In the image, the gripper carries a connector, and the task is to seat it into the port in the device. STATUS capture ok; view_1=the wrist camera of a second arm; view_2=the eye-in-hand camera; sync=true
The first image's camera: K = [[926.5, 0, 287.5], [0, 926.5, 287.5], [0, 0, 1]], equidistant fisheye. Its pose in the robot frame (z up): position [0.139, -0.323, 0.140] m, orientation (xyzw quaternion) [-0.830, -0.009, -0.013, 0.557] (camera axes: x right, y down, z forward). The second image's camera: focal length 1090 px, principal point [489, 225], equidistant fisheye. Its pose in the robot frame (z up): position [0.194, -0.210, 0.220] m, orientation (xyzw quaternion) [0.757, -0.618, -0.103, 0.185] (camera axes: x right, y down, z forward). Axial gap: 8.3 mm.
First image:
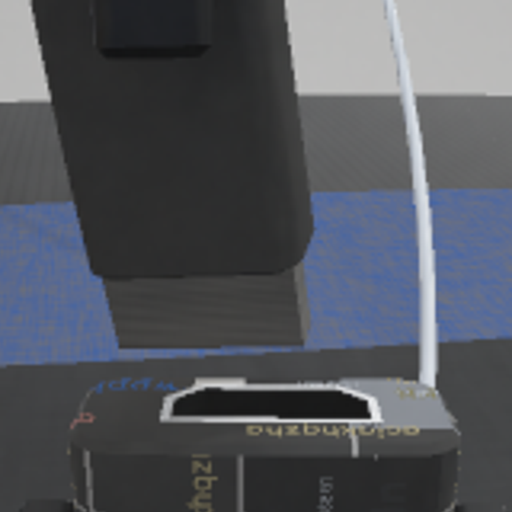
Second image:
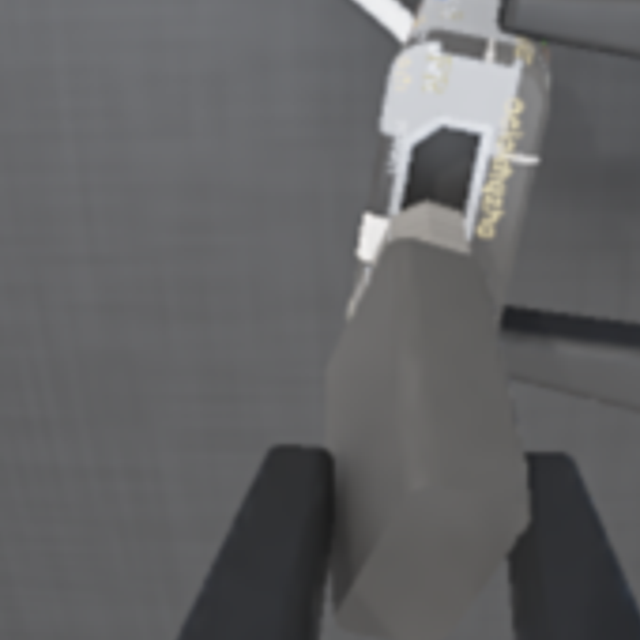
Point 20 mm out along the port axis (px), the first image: [272, 243]
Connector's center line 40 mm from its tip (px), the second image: [420, 502]
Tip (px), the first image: [217, 331]
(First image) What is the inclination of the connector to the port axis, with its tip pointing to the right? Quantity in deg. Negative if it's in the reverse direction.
9
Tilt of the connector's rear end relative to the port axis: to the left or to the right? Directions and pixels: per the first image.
Left
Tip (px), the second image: [398, 272]
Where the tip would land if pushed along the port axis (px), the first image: [218, 393]
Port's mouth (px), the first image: [270, 403]
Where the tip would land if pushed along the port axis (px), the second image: [404, 245]
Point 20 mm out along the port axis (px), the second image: [420, 272]
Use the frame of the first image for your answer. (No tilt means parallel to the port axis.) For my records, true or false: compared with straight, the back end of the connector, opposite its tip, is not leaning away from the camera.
True
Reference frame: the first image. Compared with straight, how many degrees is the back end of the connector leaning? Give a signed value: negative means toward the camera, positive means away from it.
-11°
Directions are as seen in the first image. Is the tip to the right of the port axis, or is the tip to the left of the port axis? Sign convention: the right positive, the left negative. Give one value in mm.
-6.5
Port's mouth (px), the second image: [433, 207]
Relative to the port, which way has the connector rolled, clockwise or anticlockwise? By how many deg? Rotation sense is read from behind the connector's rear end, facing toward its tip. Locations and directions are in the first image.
Clockwise, 13°
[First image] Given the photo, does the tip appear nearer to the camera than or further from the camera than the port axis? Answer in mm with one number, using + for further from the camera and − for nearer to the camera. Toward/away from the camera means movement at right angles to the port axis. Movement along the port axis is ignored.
3.0
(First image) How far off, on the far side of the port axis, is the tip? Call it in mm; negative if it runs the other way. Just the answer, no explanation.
3.0
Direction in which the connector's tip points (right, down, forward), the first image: [0.13, 0.88, 0.45]
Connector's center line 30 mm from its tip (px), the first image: [174, 93]
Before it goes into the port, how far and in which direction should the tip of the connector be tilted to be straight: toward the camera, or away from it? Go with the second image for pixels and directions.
8° away from the camera
